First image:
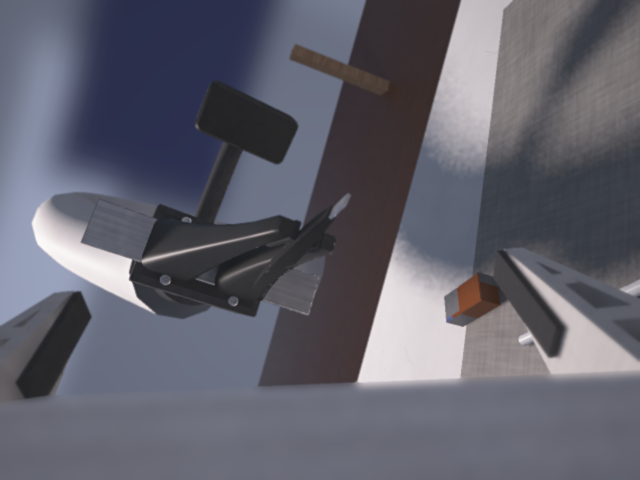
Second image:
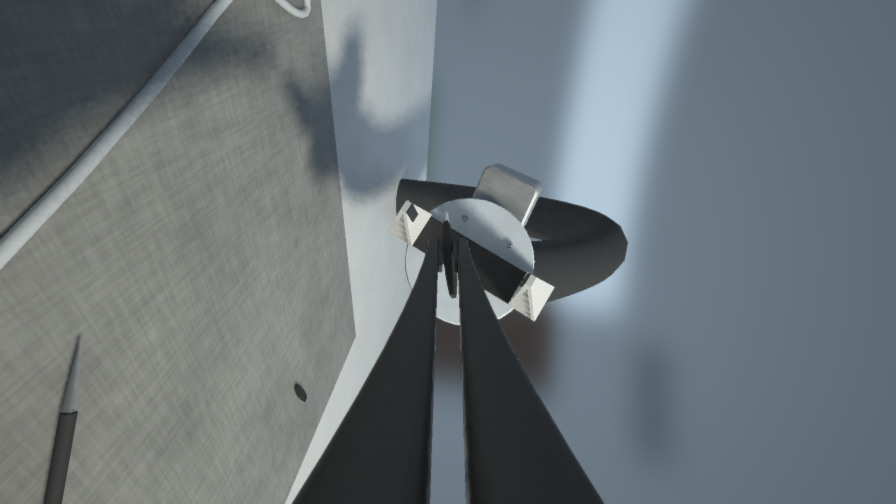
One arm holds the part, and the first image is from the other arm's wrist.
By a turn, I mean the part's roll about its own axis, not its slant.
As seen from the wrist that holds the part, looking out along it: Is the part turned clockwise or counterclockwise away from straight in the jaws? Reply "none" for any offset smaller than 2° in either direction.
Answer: Counterclockwise
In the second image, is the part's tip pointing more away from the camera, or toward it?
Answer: Away
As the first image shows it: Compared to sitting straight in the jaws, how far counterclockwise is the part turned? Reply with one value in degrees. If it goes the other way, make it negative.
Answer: -18
